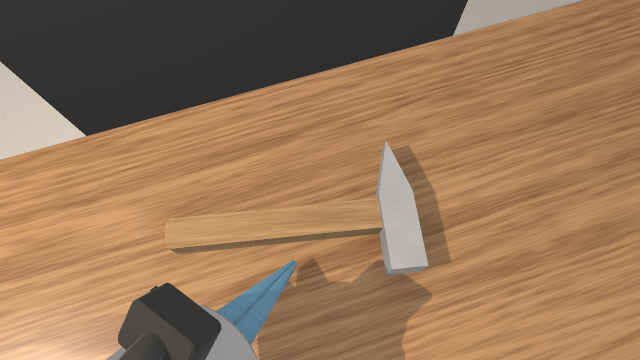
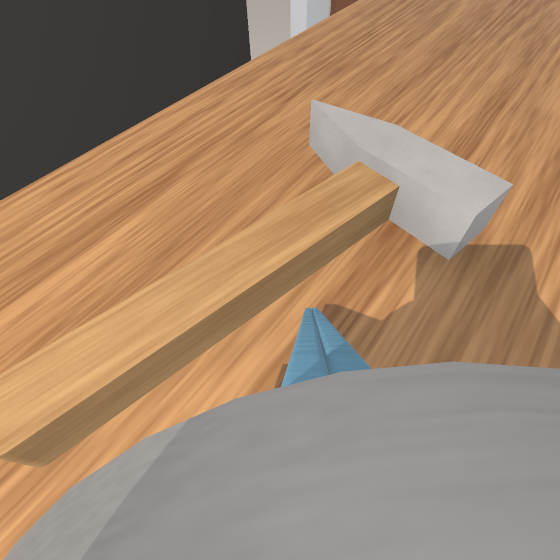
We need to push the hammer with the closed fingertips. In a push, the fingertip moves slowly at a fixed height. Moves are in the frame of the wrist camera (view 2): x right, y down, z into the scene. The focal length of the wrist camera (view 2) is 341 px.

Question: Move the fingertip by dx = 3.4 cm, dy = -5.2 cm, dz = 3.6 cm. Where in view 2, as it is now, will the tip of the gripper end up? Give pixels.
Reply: (374, 207)

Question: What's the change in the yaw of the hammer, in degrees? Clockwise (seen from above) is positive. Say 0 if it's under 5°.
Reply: 8
